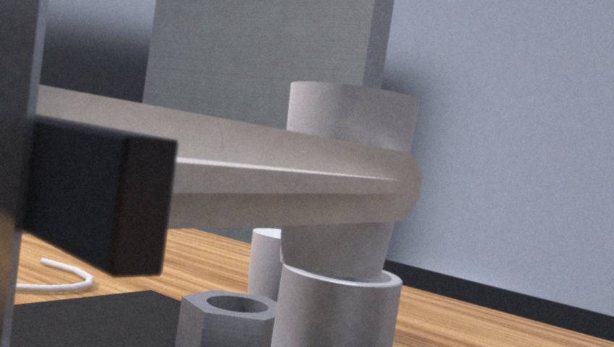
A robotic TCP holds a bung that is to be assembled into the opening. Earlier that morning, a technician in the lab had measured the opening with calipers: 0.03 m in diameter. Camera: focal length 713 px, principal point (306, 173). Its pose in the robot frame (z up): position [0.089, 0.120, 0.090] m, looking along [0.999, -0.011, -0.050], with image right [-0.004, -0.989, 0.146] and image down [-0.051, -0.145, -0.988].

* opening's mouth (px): (342, 270)
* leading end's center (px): (330, 267)
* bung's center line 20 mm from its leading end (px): (341, 185)
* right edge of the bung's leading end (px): (380, 274)
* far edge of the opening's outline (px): (343, 262)
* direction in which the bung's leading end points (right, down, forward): [-0.14, 0.99, 0.02]
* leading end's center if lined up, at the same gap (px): (346, 245)
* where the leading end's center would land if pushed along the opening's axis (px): (325, 299)
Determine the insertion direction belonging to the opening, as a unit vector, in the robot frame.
[0.00, 0.00, -1.00]
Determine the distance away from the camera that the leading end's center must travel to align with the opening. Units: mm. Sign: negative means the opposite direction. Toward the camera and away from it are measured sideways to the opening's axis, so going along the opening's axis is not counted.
42.1
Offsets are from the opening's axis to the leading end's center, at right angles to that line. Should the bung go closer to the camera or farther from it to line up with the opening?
Farther
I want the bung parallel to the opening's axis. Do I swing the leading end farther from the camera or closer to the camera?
farther
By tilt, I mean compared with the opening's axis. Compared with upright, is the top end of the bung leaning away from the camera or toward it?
away
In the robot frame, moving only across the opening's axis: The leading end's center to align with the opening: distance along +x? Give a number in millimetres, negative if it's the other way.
41.7
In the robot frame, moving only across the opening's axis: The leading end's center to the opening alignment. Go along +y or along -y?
-y
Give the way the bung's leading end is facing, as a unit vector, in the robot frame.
[-0.03, -0.01, -1.00]
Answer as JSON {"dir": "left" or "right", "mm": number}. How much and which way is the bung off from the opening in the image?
{"dir": "left", "mm": 3.4}
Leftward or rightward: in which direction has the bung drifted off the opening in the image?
Leftward
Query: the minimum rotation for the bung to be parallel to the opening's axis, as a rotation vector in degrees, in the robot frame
[0, -2, 0]
